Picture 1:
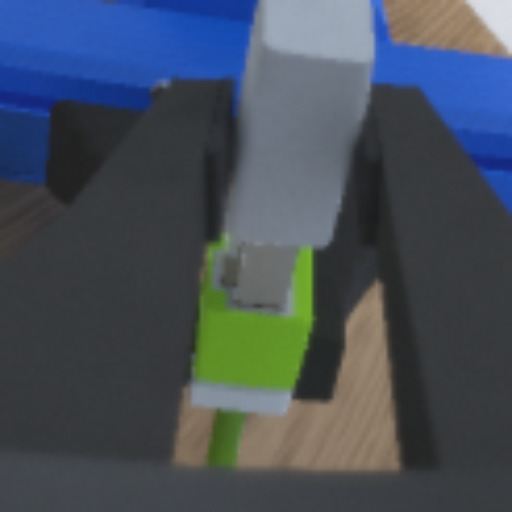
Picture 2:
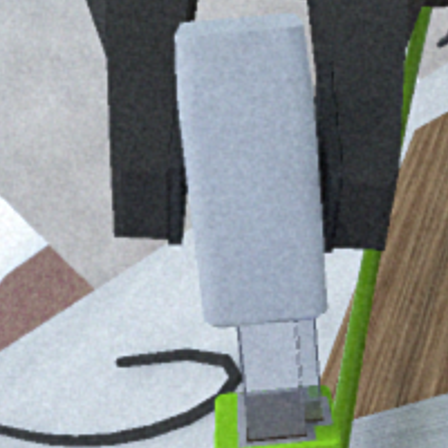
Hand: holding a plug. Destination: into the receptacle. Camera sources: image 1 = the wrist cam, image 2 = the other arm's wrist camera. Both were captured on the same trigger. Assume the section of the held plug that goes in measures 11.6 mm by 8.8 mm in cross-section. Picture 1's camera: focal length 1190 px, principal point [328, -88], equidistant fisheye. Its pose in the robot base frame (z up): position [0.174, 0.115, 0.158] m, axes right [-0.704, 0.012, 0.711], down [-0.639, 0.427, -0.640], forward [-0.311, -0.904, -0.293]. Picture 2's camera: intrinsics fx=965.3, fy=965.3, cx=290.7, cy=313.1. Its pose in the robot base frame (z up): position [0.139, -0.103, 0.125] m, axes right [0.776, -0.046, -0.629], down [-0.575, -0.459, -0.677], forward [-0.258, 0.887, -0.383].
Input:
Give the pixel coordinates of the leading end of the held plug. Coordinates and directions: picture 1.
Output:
[260, 273]
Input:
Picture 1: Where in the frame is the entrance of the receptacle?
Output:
[261, 274]
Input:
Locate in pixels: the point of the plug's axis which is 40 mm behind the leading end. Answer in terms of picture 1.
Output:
[311, 46]
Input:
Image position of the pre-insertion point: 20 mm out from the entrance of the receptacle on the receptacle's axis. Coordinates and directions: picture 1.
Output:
[284, 171]
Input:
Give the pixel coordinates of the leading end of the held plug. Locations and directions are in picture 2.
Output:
[275, 414]
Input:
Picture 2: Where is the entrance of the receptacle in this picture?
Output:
[274, 415]
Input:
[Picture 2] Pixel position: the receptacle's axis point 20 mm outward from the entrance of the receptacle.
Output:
[259, 256]
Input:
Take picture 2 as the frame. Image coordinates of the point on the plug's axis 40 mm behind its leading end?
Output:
[243, 72]
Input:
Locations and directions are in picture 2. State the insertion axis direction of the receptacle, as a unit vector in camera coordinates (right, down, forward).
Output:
[0.08, 0.93, 0.37]
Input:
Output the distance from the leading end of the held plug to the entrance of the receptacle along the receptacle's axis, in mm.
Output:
0.2 mm
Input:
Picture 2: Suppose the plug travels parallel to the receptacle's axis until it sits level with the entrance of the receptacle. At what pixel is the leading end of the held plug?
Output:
[275, 415]
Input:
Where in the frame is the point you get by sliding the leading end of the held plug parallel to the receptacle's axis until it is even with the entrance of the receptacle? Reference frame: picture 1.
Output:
[260, 274]
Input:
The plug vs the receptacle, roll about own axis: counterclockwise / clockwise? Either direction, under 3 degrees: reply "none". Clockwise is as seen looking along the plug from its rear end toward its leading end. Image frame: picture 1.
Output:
none
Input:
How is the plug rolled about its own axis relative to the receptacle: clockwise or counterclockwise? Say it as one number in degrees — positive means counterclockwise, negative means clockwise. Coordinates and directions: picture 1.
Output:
0
